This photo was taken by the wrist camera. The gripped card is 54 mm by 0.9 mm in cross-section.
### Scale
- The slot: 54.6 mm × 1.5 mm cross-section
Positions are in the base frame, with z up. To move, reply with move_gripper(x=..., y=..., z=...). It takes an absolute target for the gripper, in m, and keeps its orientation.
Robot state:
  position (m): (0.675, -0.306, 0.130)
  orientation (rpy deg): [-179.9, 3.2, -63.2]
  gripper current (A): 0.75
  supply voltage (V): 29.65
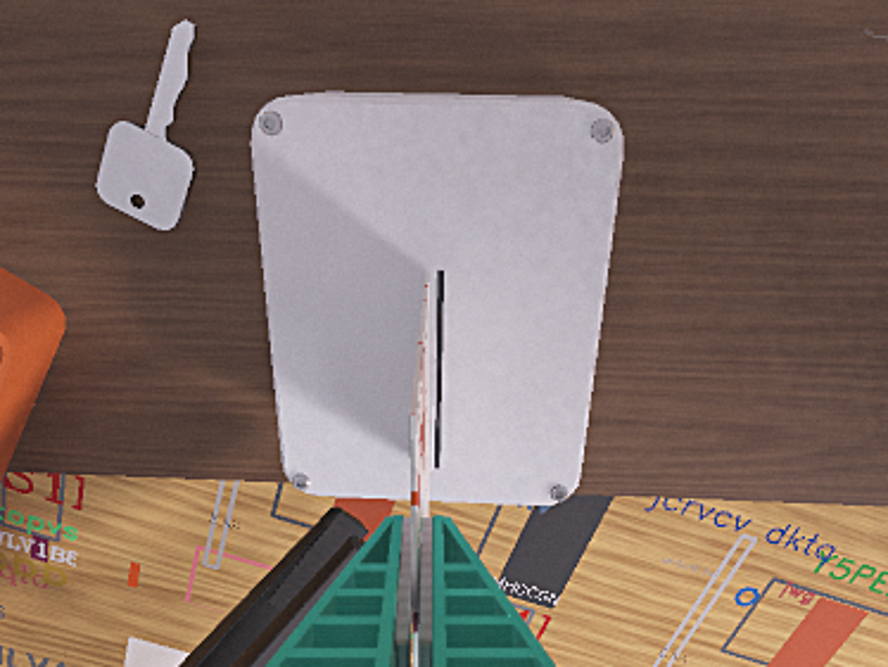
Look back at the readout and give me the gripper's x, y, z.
(0.675, -0.306, 0.130)
